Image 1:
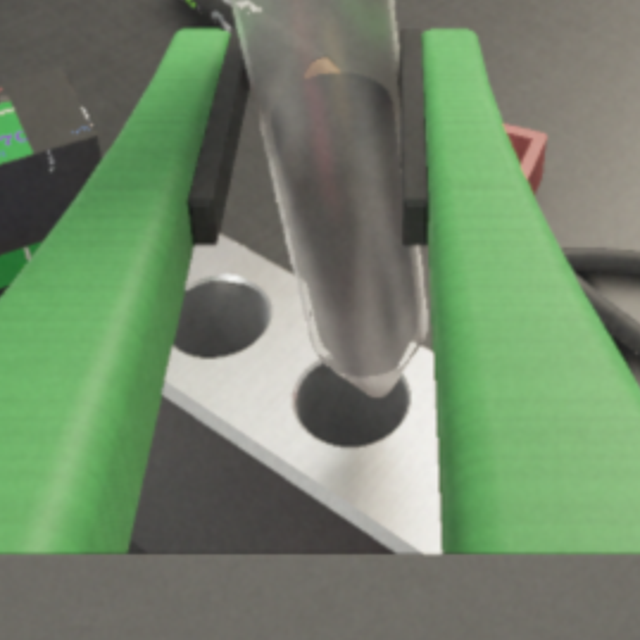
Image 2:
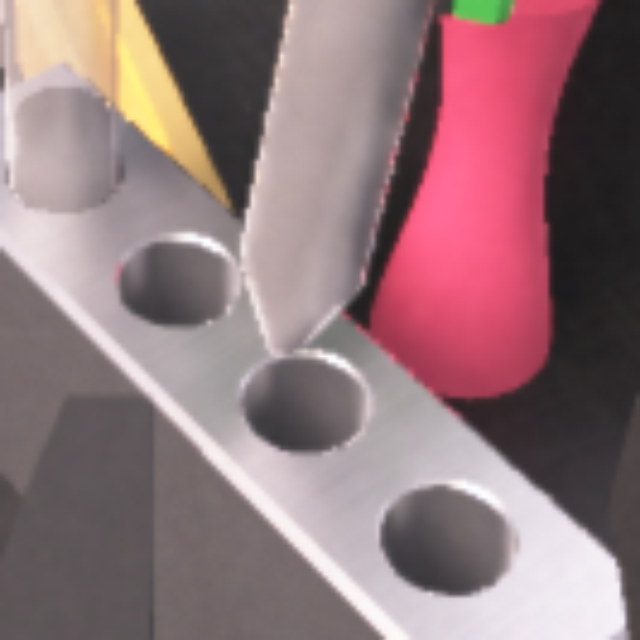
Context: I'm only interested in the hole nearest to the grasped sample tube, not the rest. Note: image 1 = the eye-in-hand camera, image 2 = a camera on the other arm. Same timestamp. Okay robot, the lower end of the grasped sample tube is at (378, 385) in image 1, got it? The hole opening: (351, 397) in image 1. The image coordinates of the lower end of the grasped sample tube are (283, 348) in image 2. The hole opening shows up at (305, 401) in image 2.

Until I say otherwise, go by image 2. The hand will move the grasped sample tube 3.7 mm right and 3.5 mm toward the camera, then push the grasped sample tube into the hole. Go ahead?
Not yet. Swing the grasped sample tube's top 6 deg left and 5 deg toward the camera, pivoting on its leading end. Then make that move, and guide it straight in.
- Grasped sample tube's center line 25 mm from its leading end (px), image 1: (360, 281)
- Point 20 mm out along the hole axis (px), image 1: (348, 308)
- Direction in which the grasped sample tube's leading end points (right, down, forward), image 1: [0.09, 0.74, 0.66]
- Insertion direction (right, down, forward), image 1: [0.00, 0.82, 0.58]
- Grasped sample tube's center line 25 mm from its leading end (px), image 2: (314, 209)
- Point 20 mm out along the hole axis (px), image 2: (314, 302)
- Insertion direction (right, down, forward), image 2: [-0.03, 0.72, 0.70]
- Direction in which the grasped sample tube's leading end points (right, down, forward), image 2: [-0.14, 0.77, 0.63]
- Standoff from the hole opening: 6.4 mm
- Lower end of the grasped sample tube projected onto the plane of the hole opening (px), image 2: (280, 379)
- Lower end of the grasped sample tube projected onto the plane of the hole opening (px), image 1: (378, 412)
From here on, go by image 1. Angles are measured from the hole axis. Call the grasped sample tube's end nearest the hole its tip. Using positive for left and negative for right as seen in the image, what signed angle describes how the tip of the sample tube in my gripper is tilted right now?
-5°
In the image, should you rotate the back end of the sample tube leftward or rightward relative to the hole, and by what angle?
Rightward, 5°
